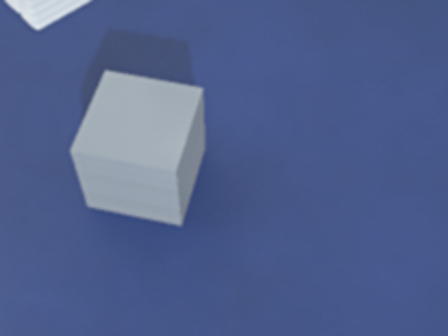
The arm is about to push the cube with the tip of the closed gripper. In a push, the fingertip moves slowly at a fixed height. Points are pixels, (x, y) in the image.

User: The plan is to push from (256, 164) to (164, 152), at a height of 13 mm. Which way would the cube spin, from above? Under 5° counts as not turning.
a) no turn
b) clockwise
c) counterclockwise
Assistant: a
